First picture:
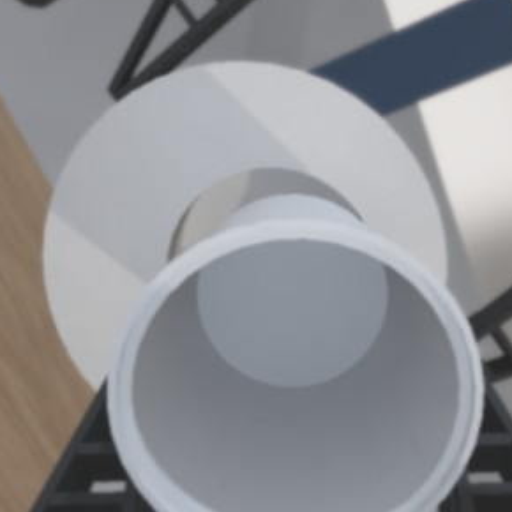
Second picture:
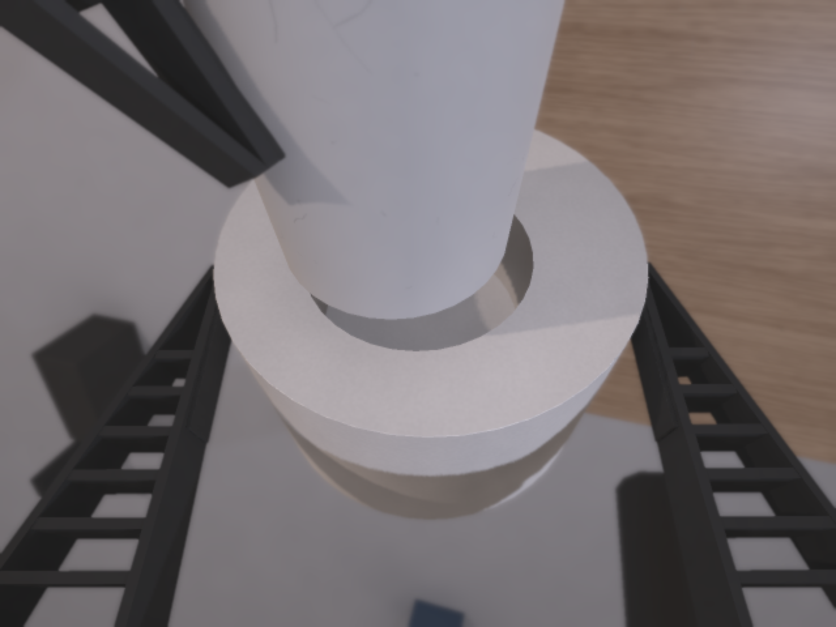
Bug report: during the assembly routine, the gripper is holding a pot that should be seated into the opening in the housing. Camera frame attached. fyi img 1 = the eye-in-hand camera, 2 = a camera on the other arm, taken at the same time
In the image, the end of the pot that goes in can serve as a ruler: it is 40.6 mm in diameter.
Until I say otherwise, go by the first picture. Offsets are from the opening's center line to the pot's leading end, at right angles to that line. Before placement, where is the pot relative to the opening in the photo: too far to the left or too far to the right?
It's too far to the right.
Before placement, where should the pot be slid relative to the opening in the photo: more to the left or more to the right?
It should be slid more to the left.
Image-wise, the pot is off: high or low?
Low
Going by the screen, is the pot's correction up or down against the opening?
The correction is up on the screen.
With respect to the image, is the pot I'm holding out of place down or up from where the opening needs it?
down
